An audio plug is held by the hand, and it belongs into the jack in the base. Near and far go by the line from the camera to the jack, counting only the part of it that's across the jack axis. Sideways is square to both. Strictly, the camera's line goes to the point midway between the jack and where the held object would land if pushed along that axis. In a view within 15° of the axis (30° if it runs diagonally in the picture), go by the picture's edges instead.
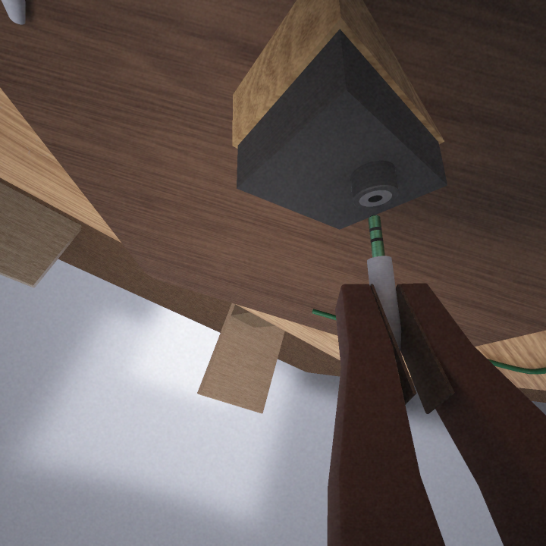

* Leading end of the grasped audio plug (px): x=373, y=216
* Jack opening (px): x=375, y=198
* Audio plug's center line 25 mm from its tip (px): x=383, y=296
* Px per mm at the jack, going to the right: 3.5
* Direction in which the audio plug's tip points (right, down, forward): [-0.01, -0.97, 0.25]
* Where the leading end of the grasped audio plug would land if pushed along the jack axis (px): x=371, y=198
